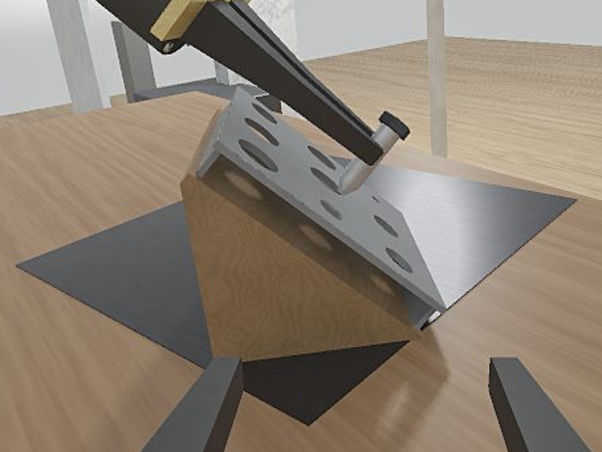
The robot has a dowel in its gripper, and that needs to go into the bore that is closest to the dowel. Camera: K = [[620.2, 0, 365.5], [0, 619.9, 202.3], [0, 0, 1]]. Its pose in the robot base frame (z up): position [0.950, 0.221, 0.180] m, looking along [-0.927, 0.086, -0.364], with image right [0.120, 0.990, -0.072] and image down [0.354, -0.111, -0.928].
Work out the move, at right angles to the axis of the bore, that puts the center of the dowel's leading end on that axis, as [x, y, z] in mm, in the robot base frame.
[-2.9, 2.5, -2.4]

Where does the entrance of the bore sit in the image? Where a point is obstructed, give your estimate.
[332, 210]

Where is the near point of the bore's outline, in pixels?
[330, 213]

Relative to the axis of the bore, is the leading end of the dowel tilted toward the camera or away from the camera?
toward

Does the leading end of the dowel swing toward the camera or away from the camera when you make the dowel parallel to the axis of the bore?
away

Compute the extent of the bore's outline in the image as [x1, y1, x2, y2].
[321, 201, 342, 219]

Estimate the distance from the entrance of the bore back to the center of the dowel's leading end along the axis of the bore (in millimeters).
10.2 mm

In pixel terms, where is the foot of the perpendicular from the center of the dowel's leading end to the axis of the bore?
[345, 195]

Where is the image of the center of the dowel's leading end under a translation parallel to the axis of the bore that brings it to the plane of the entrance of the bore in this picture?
[327, 208]

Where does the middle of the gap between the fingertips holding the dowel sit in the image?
[378, 153]

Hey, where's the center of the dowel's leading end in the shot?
[340, 193]

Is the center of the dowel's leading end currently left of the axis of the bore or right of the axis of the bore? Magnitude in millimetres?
left, 2.5 mm

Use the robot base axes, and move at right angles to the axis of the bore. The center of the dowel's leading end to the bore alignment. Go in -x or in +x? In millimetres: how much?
-x, 2.9 mm

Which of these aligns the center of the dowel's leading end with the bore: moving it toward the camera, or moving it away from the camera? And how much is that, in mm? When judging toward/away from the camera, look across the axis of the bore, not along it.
Hard to tell from this view: somewhere between 4.0 mm toward and 8.0 mm away. A closer look or another angle would help.
